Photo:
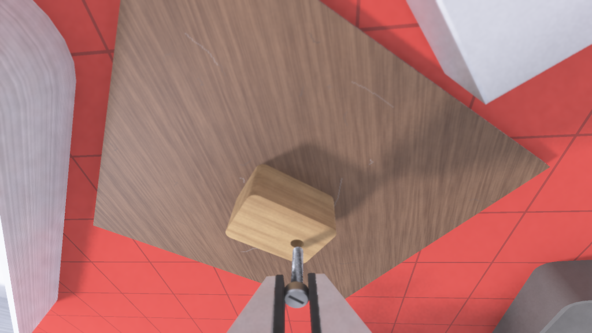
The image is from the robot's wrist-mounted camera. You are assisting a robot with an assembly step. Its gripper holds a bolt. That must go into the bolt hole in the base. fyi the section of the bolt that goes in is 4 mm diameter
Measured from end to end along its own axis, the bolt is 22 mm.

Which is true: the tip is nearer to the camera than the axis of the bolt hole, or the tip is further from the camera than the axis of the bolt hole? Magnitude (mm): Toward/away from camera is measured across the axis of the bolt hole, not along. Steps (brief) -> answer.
Tip at [298, 250], bolt hole at [297, 243]
Gap along the axis ≈ 1.8 mm
Pushed straight in, it lands at [298, 246]
Its miss has a component of 2.9 px further from the camera
Scale that way ≈ 1.62 px/mm
Offset = 2.9 / 1.62 = 1.8 mm
Final answer: Further, 1.8 mm
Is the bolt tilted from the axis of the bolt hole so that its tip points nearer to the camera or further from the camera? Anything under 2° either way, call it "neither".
Further
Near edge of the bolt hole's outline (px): [297, 239]
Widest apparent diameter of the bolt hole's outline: 14 px
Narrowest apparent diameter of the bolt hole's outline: 8 px
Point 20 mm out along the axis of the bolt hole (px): [294, 297]
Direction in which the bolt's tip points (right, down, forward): [0.04, -0.37, 0.93]
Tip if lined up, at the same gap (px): [296, 247]
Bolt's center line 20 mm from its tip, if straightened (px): [295, 305]
